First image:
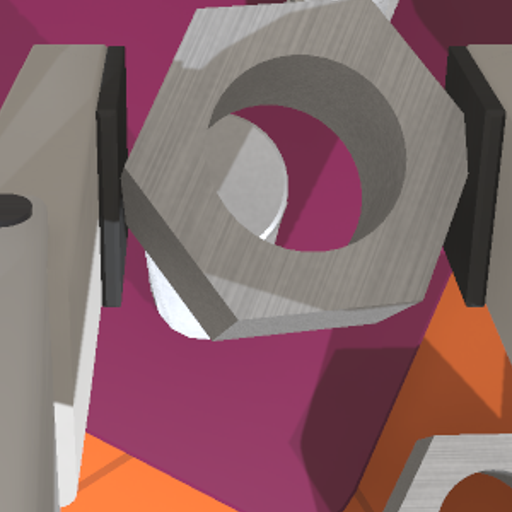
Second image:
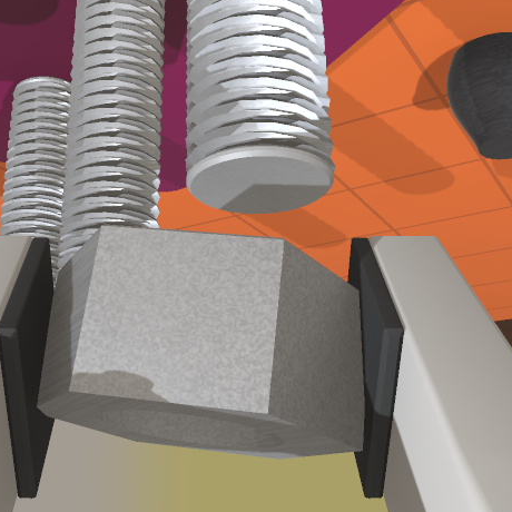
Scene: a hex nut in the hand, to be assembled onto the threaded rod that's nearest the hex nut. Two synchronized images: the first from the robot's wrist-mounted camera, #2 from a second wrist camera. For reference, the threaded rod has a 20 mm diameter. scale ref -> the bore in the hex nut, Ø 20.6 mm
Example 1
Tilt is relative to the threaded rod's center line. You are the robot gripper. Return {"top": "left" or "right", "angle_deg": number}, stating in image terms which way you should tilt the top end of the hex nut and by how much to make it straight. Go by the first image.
{"top": "left", "angle_deg": 8}
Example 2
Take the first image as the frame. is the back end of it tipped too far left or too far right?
right
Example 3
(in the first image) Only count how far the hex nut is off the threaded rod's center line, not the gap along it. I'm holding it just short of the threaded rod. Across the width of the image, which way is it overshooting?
To the right.
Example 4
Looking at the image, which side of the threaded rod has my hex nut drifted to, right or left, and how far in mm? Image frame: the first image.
Right, 6.7 mm
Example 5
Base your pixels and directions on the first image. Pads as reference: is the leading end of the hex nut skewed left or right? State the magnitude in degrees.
8° left
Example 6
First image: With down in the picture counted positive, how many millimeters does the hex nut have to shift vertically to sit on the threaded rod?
-4.7 mm
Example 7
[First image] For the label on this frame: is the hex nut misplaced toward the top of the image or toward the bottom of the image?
Bottom
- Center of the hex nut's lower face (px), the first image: (273, 191)
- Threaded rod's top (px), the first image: (212, 182)
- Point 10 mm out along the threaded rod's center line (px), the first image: (213, 161)
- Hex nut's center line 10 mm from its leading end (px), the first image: (292, 168)
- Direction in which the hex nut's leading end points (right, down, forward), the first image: [-0.13, 0.29, 0.95]
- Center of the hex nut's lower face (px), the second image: (209, 281)
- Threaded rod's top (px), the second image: (259, 187)
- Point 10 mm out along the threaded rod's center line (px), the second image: (262, 260)
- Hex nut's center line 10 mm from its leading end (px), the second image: (198, 366)
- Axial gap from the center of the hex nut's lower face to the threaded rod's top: 14.3 mm
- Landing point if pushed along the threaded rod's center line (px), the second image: (208, 171)
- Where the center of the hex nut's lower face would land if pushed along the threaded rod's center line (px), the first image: (266, 219)
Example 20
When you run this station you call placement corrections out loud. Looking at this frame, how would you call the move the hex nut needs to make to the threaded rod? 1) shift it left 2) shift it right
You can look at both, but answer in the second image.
2
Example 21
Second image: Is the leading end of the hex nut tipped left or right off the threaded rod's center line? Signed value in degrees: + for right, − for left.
+7
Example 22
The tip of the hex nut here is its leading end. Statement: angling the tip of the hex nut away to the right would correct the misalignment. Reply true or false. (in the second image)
false
